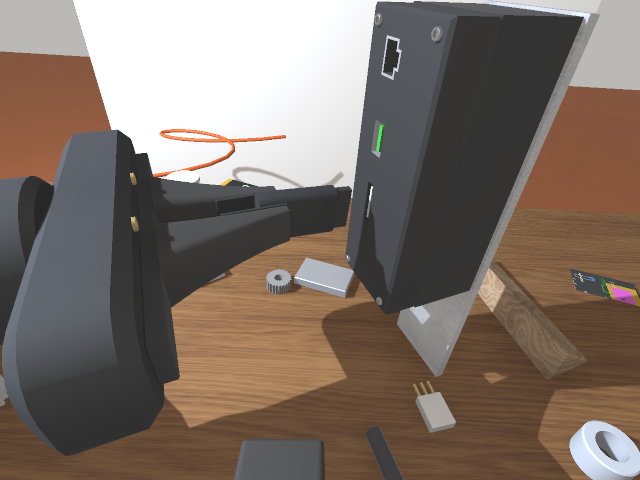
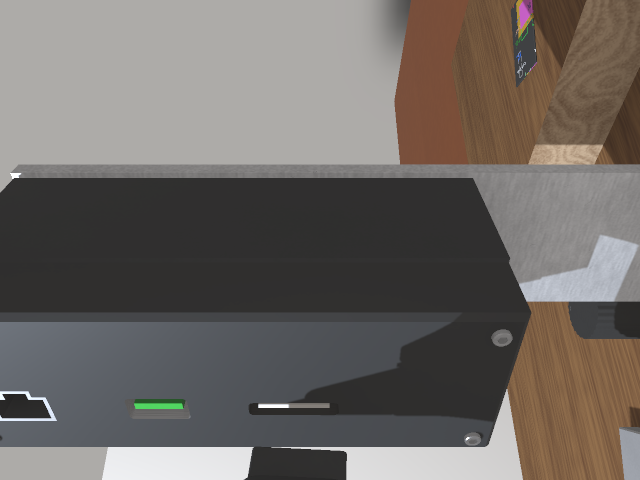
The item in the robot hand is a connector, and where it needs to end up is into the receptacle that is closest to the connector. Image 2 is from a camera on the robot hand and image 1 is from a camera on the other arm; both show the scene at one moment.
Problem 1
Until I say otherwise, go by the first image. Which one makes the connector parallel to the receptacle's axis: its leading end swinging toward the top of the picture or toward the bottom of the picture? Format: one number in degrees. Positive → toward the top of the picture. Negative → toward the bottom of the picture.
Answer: 3
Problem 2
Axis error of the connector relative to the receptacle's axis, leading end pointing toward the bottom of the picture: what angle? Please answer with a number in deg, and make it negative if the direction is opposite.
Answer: 3
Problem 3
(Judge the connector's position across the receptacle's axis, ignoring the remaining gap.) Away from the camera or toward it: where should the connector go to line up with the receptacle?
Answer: Toward it
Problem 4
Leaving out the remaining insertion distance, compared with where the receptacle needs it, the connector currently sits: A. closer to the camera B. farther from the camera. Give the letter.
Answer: B
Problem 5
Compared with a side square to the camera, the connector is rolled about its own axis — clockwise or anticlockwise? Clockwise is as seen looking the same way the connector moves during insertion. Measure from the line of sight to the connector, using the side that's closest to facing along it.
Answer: Clockwise
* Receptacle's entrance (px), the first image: (367, 202)
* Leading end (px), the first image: (347, 206)
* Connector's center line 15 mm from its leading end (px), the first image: (318, 210)
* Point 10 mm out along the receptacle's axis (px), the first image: (349, 206)
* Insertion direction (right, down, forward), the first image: [0.92, -0.19, 0.34]
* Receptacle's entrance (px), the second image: (293, 409)
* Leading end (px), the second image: (299, 453)
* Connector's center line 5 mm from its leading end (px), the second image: (297, 474)
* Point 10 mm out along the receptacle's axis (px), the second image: (292, 447)
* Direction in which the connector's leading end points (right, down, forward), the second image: [0.06, -0.60, 0.80]
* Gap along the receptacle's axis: 10 mm
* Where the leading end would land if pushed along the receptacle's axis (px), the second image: (300, 414)
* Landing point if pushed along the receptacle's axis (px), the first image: (365, 203)
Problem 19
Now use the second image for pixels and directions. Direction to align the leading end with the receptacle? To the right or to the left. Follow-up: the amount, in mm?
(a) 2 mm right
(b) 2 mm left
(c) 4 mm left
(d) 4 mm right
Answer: b
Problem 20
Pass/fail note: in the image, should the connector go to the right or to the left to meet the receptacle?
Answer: To the left
